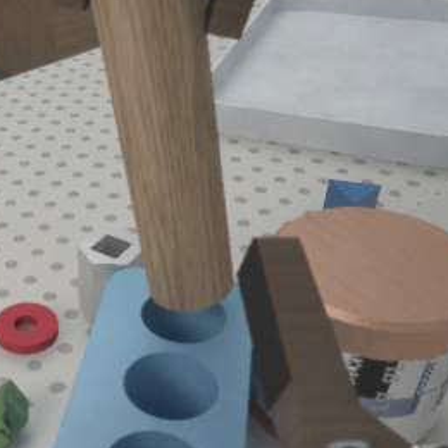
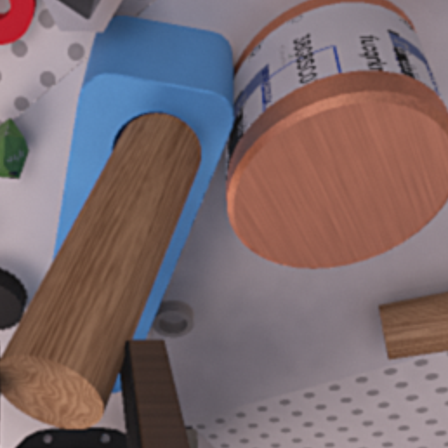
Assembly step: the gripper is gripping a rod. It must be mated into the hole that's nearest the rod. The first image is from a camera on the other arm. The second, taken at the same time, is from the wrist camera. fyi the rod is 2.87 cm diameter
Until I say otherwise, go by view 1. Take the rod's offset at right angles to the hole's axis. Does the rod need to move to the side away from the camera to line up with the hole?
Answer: No

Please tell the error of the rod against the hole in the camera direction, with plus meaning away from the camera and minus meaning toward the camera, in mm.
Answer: +5.4 mm

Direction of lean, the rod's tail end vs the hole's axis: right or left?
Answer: left
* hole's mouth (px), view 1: x=183, y=314
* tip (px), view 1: x=190, y=284
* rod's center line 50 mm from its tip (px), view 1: x=170, y=155
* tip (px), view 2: x=158, y=154
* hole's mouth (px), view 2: x=153, y=151
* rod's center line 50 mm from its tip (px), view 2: x=114, y=248
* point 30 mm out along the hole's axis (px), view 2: x=146, y=204
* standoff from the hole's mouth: 9.7 mm
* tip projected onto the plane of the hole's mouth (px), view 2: x=160, y=137
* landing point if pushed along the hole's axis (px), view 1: x=188, y=305
